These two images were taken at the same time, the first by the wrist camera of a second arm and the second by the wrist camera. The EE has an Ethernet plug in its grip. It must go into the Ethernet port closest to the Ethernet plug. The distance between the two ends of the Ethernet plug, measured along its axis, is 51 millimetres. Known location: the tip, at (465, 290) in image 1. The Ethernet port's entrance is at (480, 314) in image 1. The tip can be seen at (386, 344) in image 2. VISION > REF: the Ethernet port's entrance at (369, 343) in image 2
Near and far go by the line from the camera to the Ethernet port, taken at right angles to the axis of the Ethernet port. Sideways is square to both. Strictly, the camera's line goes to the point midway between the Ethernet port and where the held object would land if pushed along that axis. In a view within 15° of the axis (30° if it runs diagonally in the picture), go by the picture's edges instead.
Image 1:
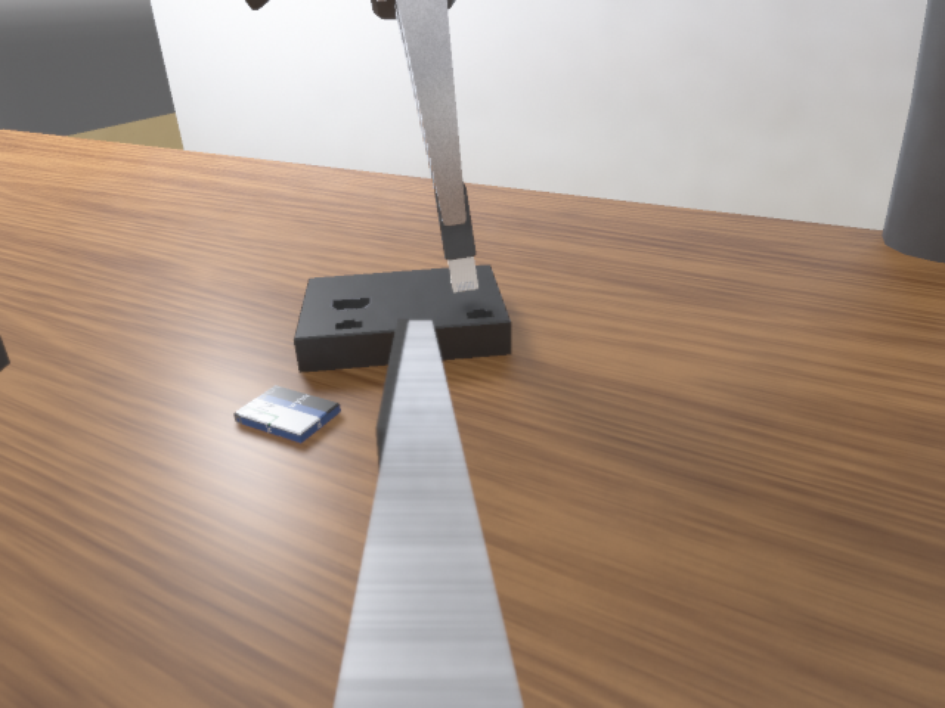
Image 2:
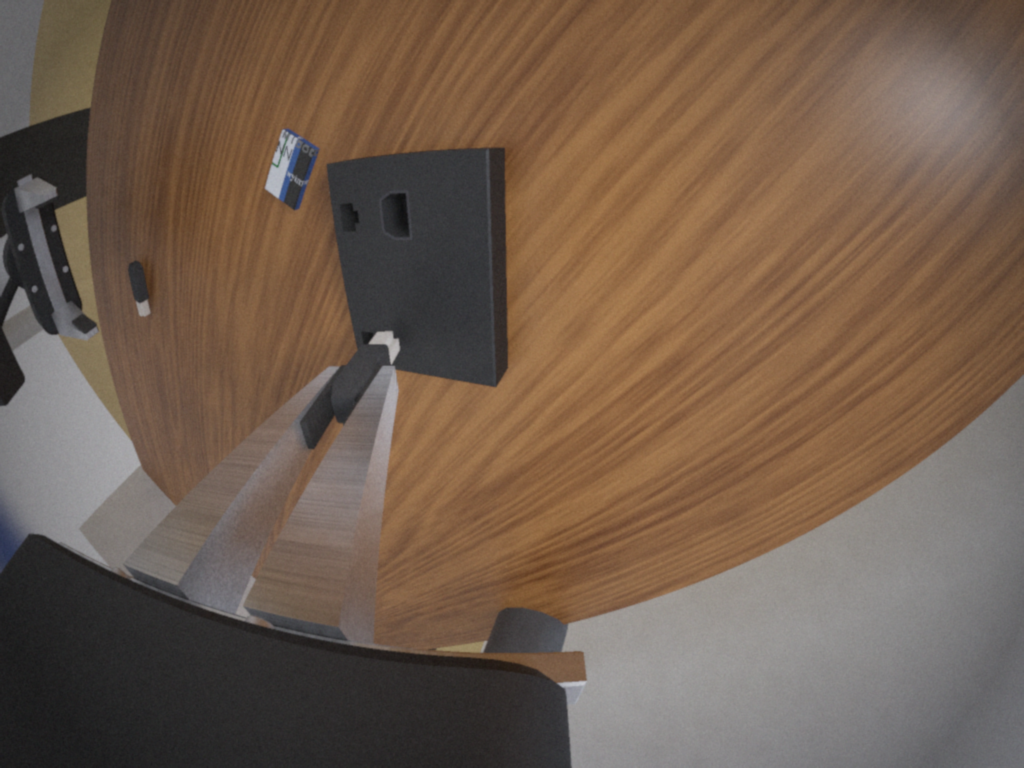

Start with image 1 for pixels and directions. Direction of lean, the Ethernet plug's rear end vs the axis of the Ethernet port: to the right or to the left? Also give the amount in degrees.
6° left
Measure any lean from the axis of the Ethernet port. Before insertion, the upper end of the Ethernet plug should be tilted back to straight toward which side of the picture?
Right
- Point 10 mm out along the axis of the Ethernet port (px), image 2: (356, 354)
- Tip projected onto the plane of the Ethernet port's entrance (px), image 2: (394, 337)
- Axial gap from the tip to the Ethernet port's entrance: 0.60 cm
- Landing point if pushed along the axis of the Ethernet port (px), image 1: (466, 302)
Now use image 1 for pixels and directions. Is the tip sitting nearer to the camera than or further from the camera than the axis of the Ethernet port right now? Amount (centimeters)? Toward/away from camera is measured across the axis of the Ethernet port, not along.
1.43 cm further
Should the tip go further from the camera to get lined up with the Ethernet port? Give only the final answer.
No
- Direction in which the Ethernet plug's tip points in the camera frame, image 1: [0.15, 0.97, 0.19]
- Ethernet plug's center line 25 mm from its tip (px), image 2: (369, 371)
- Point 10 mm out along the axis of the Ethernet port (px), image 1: (479, 294)
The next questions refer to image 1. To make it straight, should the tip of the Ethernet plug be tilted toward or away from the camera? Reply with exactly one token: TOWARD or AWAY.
AWAY
